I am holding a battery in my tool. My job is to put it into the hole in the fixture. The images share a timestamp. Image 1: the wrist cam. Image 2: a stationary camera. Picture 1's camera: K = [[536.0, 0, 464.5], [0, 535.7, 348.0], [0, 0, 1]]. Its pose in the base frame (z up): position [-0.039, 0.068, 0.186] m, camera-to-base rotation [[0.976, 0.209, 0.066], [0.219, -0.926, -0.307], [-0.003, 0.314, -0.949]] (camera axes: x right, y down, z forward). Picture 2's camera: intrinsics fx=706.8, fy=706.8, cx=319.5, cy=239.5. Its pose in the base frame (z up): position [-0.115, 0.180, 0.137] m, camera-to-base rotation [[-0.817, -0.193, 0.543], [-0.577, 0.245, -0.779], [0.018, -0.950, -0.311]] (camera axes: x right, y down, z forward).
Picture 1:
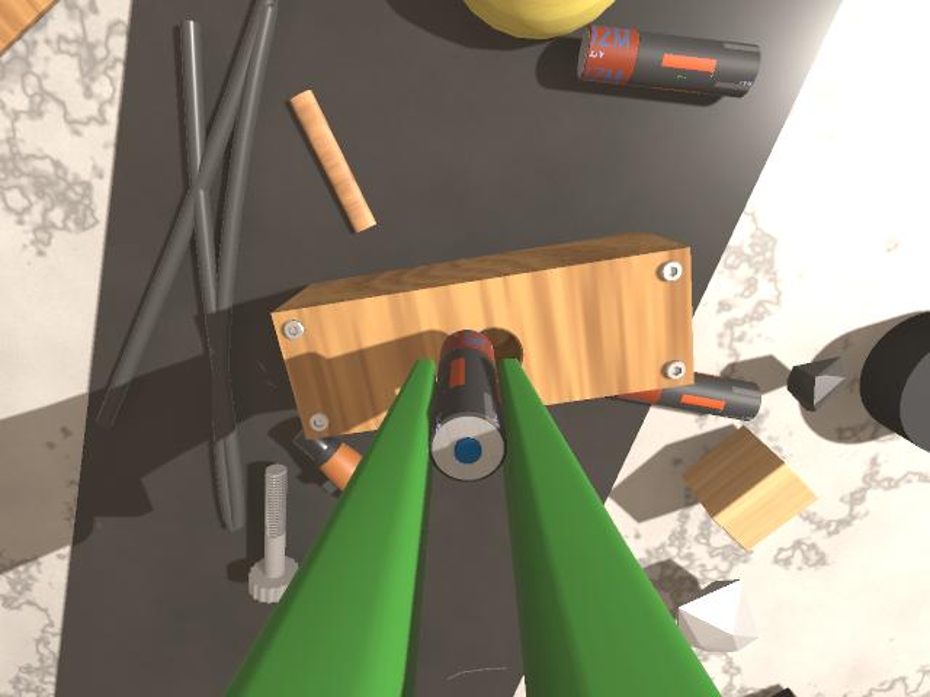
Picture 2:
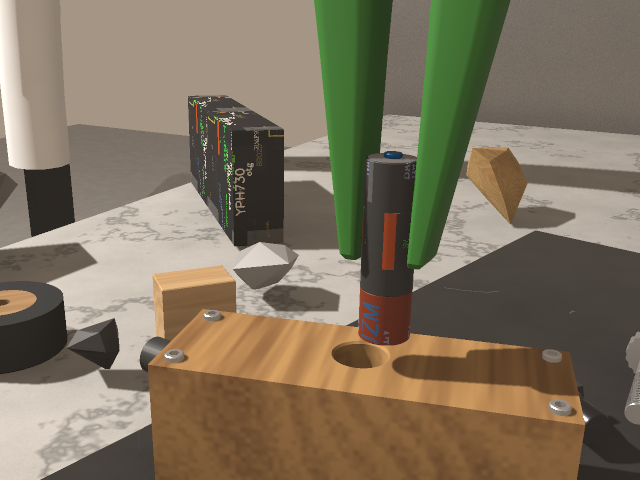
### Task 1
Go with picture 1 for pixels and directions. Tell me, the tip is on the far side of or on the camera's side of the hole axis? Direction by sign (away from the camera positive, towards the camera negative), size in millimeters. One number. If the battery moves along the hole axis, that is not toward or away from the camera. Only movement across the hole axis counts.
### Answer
-4
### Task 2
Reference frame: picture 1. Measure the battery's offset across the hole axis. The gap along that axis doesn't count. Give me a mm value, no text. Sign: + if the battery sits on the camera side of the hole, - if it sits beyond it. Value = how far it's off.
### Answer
4
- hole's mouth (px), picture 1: [493, 355]
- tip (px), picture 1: [466, 354]
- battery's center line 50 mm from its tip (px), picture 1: [467, 448]
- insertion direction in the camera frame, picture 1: [0.00, -0.31, 0.95]
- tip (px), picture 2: [383, 335]
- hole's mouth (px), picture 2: [360, 354]
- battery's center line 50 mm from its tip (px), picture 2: [393, 157]
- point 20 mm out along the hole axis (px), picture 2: [363, 290]
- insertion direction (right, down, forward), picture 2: [-0.02, 0.95, 0.31]
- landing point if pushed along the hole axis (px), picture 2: [382, 364]
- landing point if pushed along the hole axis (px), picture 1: [466, 344]
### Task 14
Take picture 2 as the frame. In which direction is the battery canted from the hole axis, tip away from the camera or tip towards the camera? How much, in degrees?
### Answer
towards, 1 degree
